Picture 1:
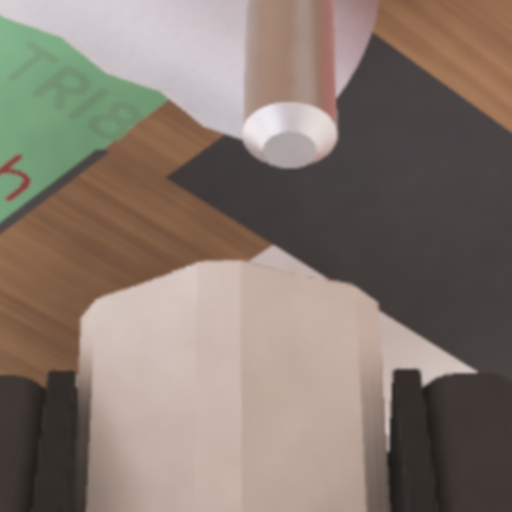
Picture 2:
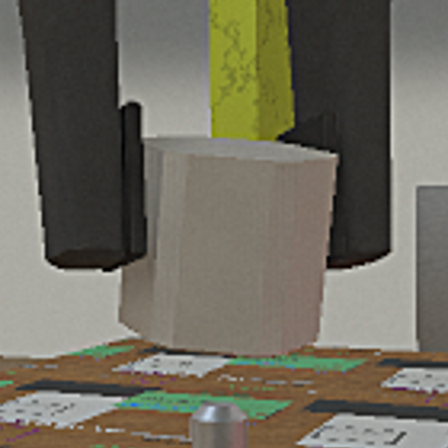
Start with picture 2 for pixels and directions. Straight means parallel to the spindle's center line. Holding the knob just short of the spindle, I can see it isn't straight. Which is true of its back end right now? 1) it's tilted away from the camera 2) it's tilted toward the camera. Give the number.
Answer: 2
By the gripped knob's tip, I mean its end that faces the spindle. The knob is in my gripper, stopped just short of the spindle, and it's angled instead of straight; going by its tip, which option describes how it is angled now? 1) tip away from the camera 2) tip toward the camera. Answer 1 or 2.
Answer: 1
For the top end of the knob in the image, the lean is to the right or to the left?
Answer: right
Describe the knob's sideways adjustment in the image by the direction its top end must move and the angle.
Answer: Left, 5°
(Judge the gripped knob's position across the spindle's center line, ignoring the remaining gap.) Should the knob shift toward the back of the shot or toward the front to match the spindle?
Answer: Toward the back
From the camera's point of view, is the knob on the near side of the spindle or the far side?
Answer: The near side.
